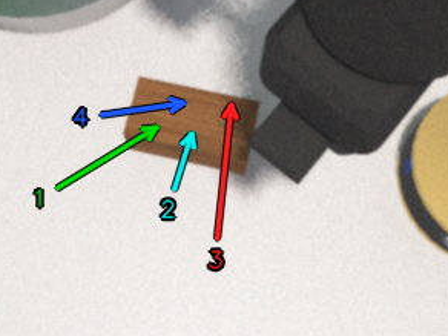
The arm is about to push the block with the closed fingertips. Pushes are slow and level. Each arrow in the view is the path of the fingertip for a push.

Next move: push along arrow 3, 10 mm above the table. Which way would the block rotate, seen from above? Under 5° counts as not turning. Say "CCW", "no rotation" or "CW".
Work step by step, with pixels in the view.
The push goes from (217, 238) to (231, 105).
In the view, it goes mostly up.
The center of mass is at (192, 126).
The push's line passes right of the center of mass.
Pushing up, right of the center of mass, turns it counterclockwise.
Answer: CCW
